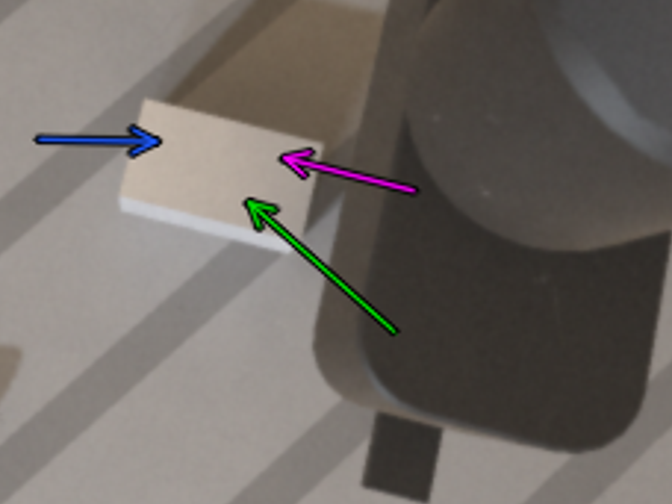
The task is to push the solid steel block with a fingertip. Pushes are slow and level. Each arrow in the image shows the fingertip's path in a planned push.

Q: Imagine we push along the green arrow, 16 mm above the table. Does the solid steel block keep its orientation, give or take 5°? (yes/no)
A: yes
